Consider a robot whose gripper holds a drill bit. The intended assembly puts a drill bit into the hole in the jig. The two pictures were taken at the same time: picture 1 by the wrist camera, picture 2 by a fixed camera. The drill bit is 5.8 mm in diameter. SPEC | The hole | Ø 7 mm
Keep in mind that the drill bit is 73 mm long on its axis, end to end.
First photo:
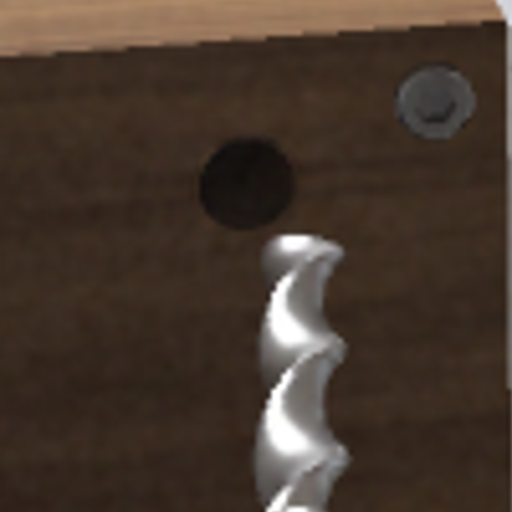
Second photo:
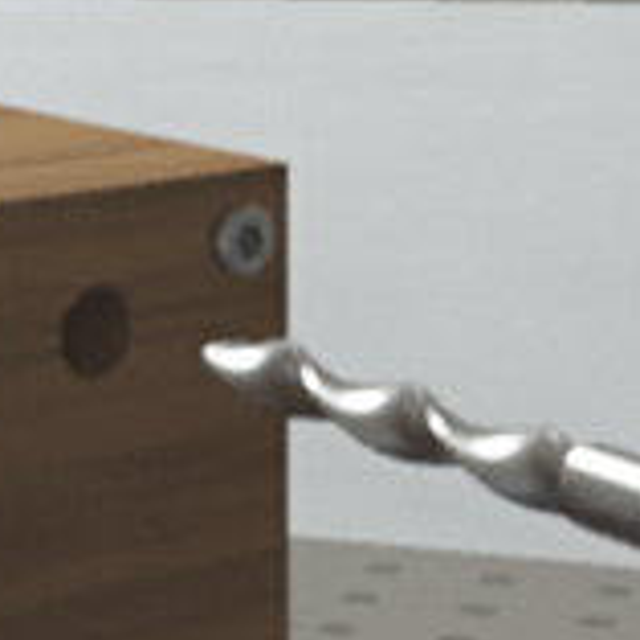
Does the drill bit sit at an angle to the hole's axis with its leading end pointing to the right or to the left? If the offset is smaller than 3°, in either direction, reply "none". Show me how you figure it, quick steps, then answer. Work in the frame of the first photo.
Leading end at (304, 253)
30 mm back along its center line: (302, 463)
If it were straight, that would be at (366, 457)
The difference has a component of 63.0 px to the left
At about 16.92 px/mm, that's 63.0 / 16.92 = 3.7 mm
Its tail end leans asin(3.7 / 30) = 7° that way, so its leading end points to the right
Answer: Right
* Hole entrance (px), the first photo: (247, 189)
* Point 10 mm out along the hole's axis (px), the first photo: (263, 244)
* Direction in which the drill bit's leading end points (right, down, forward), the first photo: [-0.02, -0.32, 0.95]
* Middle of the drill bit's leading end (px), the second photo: (234, 359)
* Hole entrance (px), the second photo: (100, 335)
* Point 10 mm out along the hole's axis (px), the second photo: (186, 359)
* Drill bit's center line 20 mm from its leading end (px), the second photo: (398, 417)
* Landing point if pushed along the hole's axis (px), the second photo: (126, 330)
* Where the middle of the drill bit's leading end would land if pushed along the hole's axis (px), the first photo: (283, 185)

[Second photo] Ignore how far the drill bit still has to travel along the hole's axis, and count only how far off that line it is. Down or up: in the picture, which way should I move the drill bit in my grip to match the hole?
down

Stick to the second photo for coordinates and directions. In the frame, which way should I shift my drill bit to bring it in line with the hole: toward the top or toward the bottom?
bottom

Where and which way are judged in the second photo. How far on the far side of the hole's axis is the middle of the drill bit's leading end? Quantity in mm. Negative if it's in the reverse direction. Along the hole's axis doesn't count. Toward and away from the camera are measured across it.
2.4
